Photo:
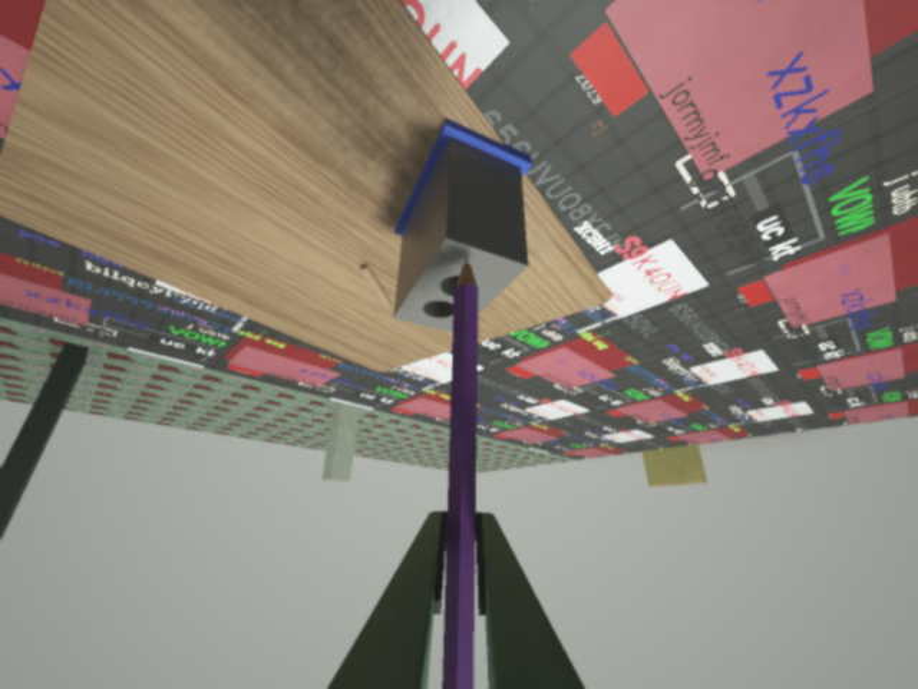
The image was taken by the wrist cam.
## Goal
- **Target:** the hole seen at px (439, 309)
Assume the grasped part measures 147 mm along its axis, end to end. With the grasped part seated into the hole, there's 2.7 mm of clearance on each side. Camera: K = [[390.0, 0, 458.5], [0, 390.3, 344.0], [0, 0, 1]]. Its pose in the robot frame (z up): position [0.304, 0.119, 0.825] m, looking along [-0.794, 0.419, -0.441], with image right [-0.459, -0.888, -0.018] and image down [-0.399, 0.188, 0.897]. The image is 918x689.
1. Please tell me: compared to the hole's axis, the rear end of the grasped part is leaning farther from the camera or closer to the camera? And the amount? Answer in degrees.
Farther, 12°
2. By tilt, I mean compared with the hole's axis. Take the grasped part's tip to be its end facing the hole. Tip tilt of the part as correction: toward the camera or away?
As correction, the tip should be tilted 12° away from the camera.
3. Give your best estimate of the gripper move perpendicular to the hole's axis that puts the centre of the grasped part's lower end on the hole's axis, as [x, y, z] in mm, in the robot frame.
[-29.5, 27.9, 0.0]
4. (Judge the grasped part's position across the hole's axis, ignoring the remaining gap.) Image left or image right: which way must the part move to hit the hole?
Image left
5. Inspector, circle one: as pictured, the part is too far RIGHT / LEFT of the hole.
Right
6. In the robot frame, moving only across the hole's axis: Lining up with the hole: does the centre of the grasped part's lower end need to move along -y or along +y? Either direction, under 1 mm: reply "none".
+y
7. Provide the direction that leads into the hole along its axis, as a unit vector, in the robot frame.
[0.00, 0.00, -1.00]
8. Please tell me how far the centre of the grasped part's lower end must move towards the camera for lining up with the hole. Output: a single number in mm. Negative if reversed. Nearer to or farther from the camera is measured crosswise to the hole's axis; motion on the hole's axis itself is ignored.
-39.3
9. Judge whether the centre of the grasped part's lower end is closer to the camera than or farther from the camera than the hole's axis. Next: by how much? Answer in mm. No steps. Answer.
Closer, 39.3 mm
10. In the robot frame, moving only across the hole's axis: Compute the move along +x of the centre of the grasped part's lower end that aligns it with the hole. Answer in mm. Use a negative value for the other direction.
-29.5
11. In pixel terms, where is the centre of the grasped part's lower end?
(467, 257)
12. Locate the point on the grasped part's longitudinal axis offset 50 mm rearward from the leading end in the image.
(464, 405)
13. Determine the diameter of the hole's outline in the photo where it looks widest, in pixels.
34 px
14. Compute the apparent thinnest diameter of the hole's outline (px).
18 px
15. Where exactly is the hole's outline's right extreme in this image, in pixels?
(456, 310)
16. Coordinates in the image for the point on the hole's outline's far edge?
(439, 318)
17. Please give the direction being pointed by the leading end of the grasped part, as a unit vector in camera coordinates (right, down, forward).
[0.02, -0.97, 0.25]
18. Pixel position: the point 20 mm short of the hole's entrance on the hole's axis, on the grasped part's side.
(437, 351)
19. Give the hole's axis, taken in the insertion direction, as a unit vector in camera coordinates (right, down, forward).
[0.02, -0.90, 0.44]
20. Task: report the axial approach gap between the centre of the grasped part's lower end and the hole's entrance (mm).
2.8 mm
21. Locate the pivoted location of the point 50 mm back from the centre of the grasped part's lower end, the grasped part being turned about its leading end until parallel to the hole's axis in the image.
(465, 398)
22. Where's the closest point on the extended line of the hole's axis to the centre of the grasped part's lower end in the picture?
(439, 315)
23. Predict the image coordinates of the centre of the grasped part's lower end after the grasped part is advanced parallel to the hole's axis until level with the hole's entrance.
(467, 251)
